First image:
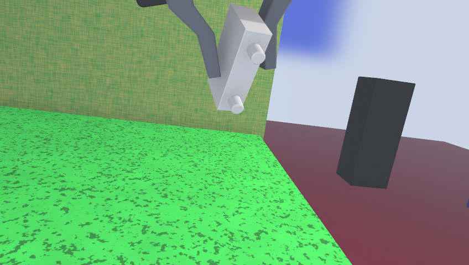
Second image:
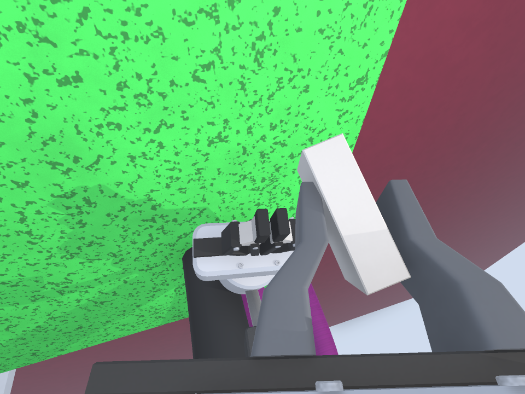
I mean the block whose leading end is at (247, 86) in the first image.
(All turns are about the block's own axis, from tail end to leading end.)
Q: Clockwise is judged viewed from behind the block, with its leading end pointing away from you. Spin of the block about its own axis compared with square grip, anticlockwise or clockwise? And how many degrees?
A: 21° anticlockwise
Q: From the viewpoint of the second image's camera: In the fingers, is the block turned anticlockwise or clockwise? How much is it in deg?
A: 21° anticlockwise
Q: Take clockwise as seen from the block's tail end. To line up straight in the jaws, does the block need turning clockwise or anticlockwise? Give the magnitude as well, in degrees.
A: 21° clockwise
